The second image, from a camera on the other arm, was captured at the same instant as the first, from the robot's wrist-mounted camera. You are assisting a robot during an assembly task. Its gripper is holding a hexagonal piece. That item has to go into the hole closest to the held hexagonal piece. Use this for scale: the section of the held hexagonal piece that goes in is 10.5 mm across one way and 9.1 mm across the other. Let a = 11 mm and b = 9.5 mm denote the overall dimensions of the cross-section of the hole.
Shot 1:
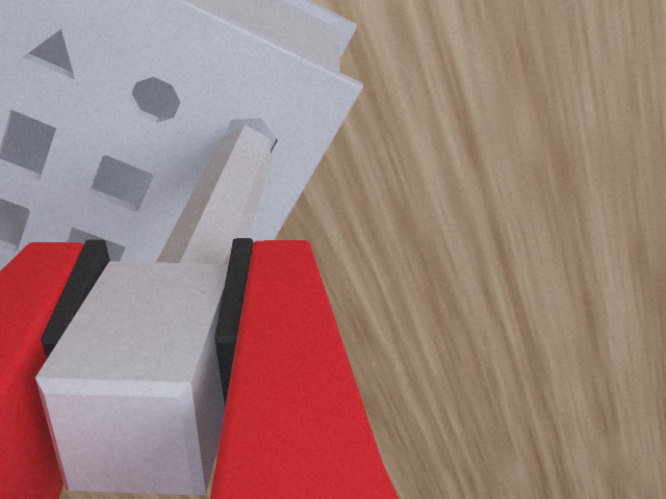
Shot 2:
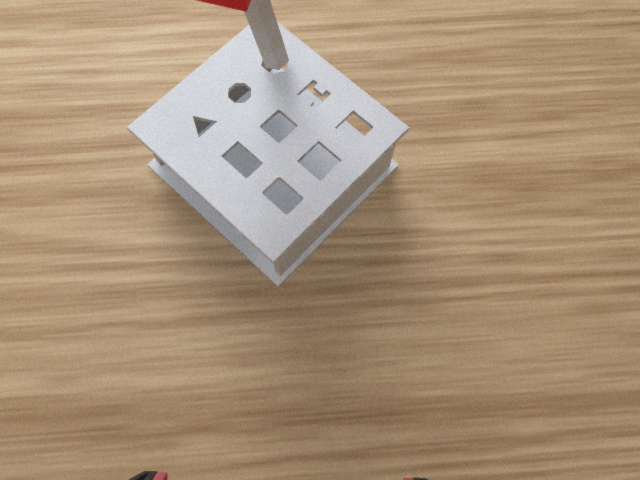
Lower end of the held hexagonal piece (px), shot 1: [246, 151]
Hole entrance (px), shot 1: [249, 141]
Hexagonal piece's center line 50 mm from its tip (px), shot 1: [184, 298]
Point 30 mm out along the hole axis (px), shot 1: [234, 235]
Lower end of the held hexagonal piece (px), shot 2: [275, 58]
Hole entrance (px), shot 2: [275, 62]
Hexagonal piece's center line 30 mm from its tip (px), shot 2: [257, 5]
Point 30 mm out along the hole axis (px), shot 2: [270, 7]
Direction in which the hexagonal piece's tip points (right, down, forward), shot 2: [0.13, 0.30, 0.95]
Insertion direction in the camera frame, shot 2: [-0.02, 0.33, 0.94]
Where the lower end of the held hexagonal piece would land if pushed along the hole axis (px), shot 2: [276, 63]
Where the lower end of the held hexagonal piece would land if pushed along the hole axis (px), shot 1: [247, 144]
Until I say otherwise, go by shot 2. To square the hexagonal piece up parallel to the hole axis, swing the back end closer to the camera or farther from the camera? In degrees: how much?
Farther, 1 degree
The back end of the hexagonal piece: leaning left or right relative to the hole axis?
Left
